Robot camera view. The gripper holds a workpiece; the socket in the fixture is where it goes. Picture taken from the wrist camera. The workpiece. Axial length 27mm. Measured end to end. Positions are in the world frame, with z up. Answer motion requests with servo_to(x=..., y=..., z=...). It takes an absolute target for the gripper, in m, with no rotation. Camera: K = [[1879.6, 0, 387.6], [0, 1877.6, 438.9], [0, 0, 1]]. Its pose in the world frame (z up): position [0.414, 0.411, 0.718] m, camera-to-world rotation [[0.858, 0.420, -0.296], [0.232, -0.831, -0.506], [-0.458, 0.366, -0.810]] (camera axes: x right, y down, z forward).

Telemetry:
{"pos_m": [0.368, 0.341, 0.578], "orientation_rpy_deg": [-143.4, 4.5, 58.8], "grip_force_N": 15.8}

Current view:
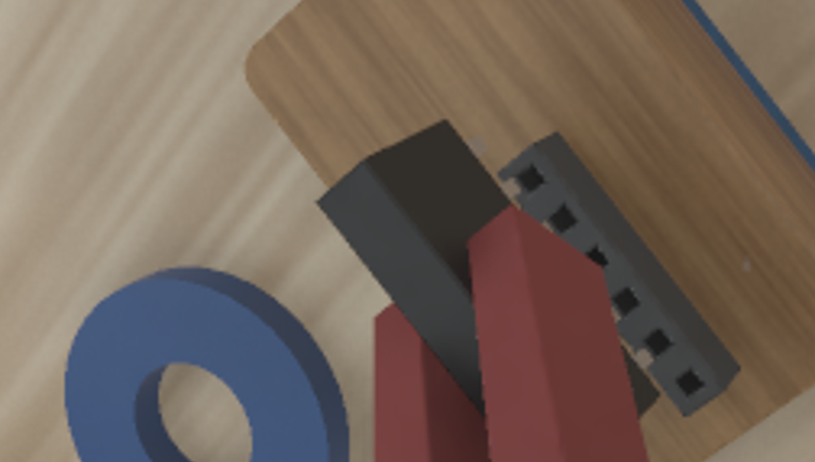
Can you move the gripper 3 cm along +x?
servo_to(x=0.398, y=0.341, z=0.578)

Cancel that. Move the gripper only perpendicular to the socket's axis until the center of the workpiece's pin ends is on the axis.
servo_to(x=0.372, y=0.338, z=0.578)

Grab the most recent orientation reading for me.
[-143.4, 4.5, 58.8]
